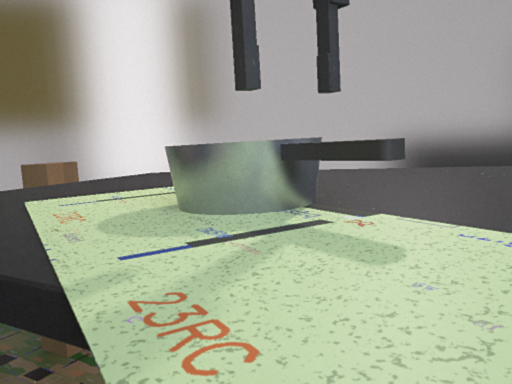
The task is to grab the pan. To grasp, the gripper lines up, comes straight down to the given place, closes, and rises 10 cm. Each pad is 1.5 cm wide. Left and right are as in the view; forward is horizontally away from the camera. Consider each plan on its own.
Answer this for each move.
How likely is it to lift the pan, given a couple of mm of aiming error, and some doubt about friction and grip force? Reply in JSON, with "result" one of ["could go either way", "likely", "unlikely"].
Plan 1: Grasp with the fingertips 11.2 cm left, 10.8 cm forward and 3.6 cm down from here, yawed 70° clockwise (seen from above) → {"result": "unlikely"}
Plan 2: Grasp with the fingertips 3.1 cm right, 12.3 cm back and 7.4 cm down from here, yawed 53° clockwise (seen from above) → {"result": "unlikely"}
